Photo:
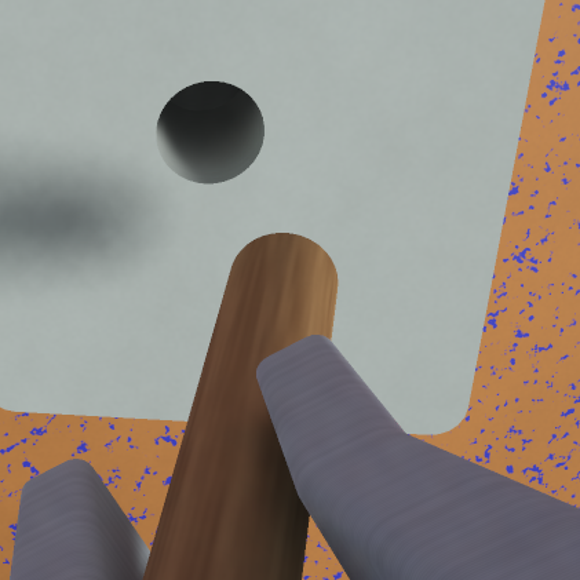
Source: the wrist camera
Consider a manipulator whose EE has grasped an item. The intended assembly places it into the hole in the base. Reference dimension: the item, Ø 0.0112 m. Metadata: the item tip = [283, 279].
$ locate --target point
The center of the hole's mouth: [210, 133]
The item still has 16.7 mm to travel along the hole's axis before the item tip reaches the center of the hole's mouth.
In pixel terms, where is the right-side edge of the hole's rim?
[263, 122]

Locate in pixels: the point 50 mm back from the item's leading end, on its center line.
[227, 557]

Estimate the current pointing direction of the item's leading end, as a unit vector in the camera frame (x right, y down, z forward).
[0.26, -0.45, 0.86]

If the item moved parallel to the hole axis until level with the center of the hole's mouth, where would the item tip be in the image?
[270, 219]

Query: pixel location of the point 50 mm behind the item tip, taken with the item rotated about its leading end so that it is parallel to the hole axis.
[344, 561]

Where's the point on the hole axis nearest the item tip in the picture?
[217, 186]

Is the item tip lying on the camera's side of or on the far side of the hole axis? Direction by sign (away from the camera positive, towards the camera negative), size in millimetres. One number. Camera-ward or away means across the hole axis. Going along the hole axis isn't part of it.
11.7

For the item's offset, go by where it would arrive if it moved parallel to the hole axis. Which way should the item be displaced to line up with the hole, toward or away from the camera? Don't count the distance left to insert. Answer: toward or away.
toward

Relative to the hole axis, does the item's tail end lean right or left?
Left

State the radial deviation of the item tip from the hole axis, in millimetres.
12.7 mm
